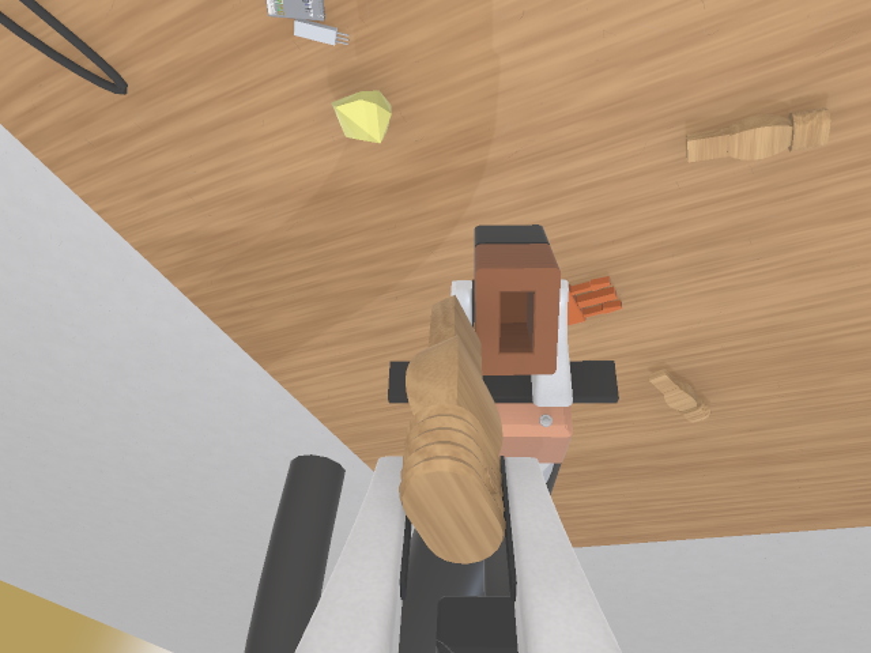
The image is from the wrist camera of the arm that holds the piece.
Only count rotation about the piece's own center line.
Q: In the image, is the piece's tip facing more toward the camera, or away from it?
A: away
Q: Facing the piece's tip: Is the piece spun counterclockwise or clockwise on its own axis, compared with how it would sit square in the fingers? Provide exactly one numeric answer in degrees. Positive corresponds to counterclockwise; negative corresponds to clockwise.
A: -26
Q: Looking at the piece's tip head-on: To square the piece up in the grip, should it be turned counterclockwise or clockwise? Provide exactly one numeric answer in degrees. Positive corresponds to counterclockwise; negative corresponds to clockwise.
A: 26
